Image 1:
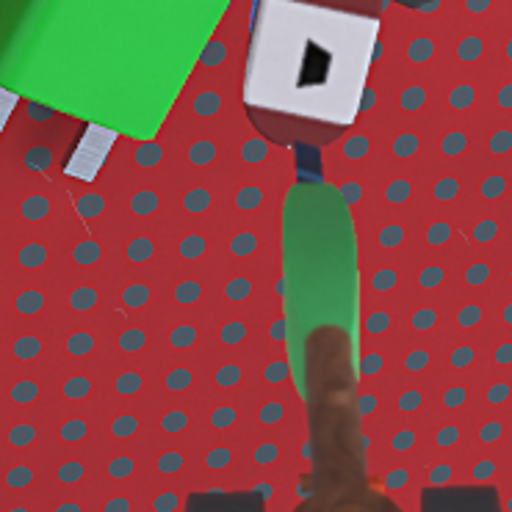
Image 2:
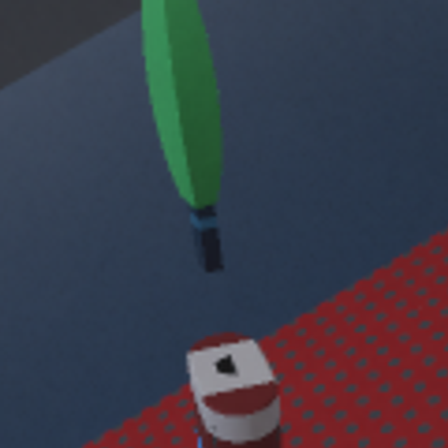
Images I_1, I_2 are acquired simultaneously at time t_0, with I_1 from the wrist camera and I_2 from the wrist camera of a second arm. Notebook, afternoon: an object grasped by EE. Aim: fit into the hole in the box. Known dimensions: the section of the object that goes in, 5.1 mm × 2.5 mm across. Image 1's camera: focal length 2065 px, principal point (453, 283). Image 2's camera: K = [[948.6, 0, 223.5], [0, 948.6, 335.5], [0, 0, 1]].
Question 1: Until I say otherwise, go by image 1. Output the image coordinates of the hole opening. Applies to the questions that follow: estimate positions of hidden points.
(315, 66)
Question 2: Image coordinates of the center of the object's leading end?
(307, 161)
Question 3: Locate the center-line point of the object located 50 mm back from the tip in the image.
(331, 402)
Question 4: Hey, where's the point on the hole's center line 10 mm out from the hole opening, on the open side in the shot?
(315, 98)
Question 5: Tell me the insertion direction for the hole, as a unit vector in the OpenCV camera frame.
[-0.06, -0.43, 0.90]
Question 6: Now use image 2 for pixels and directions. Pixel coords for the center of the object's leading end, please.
(209, 266)
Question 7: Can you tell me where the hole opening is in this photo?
(225, 366)
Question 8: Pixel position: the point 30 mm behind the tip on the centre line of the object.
(182, 85)
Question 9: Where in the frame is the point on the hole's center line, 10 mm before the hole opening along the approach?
(220, 316)
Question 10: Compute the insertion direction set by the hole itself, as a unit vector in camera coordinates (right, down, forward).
[0.08, 0.82, 0.57]
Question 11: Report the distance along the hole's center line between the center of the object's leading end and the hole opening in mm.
16.8 mm
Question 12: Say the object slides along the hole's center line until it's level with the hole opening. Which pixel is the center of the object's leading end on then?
(217, 351)
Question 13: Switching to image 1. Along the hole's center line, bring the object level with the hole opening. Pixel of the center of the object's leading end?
(308, 104)
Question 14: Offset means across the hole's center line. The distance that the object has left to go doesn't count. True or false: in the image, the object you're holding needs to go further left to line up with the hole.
False
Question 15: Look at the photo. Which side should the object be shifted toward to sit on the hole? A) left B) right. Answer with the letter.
B
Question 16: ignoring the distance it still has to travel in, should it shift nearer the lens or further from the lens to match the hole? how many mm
nearer the lens, 4.4 mm
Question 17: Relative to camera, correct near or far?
Near
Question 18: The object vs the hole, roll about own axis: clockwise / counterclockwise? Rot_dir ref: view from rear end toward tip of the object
counterclockwise
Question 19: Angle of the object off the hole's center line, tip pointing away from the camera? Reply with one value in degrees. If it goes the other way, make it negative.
-1
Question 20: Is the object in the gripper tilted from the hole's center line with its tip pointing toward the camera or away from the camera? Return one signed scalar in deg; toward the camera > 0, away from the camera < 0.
+1
